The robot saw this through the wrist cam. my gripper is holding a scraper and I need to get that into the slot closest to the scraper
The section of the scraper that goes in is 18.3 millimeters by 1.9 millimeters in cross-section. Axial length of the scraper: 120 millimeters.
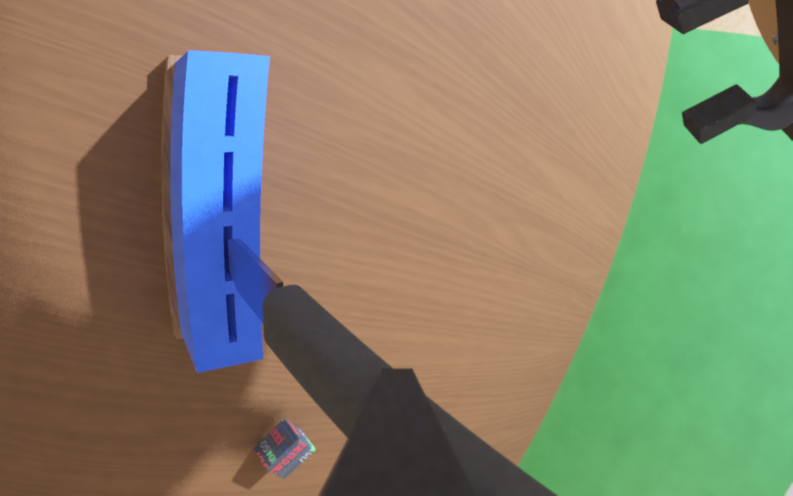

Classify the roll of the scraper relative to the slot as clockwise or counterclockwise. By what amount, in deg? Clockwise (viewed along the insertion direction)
counterclockwise, 3 degrees
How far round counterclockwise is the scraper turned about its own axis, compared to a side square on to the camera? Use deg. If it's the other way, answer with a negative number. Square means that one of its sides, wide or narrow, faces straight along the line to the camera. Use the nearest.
-34
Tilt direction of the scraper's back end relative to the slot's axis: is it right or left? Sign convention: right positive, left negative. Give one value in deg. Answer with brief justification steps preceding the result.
Tip at [229, 255]
50 mm back along its center line: [301, 334]
If it were straight, that would be at [287, 321]
The difference has a component of 12.1 px right
At about 3.95 px/mm, that's 12.1 / 3.95 = 3.1 mm
Its back end leans asin(3.1 / 50) = 4° that way, so its tip points left
Final answer: 4
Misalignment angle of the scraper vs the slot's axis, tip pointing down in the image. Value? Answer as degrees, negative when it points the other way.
-6
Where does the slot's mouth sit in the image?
[228, 254]
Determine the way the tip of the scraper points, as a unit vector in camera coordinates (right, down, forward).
[-0.65, -0.37, 0.67]
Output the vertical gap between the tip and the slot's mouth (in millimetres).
1.5 mm
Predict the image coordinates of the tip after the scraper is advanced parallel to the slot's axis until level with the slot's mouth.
[228, 254]
